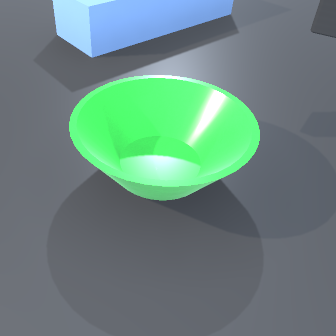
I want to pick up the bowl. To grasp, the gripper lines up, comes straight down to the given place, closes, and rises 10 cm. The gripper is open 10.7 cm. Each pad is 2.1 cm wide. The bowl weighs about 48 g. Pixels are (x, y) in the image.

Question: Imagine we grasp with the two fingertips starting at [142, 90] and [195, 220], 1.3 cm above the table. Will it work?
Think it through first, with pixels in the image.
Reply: Way in: clear.
The fingers overlap it by 1.7 cm from their tips.
Width at the pads: 9.0 cm
Once gripped, the pads press on it head-on.
Weight: about 48 g
Center of mass: [161, 146], 0.2 cm horizontally from the middle of where it's gripped
The pads can hold that.
Answer: Yes.
